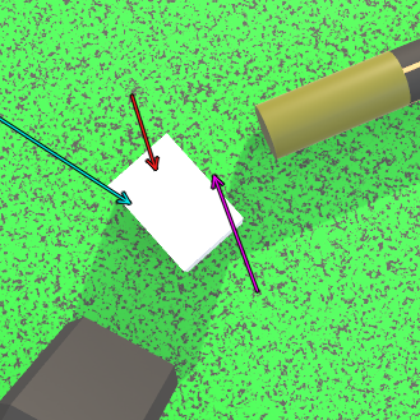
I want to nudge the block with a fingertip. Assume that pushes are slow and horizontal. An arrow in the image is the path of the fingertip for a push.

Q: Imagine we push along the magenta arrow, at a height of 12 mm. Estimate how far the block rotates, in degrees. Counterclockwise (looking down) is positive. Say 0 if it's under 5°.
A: 57

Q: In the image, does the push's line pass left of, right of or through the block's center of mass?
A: Right of it

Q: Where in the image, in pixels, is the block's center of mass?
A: (177, 205)

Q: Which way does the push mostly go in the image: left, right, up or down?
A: up

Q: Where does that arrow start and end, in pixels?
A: From (257, 291) to (214, 176)
